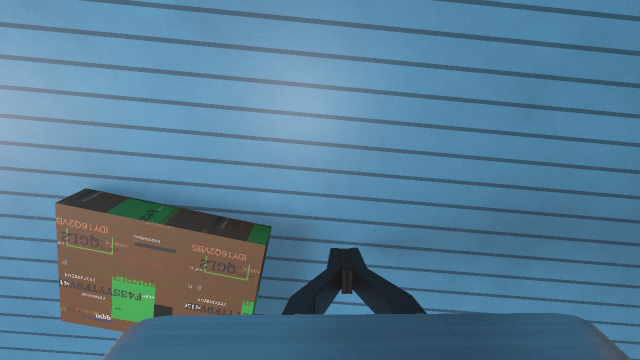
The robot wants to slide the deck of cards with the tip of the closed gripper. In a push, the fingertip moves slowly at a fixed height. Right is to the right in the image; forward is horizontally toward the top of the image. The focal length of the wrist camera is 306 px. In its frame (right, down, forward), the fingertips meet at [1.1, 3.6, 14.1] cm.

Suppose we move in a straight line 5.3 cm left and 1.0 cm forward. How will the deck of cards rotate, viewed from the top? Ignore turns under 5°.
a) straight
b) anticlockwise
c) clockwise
b
